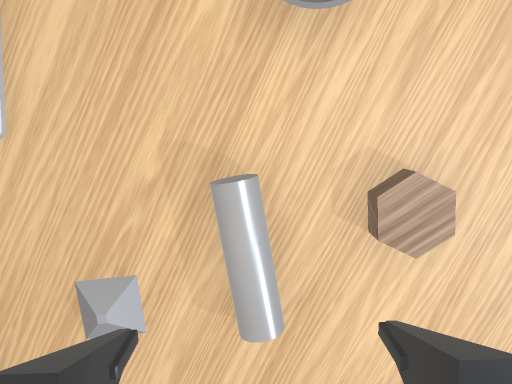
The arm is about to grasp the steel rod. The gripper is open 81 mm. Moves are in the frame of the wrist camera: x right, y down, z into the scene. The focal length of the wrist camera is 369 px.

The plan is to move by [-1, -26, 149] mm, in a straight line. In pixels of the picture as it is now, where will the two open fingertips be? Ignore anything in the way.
[200, 222] and [309, 219]

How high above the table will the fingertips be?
8 mm

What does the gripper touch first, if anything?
Nothing

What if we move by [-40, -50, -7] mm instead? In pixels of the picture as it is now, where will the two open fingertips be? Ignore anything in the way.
[6, 187] and [260, 180]

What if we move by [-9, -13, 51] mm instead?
[154, 267] and [324, 262]
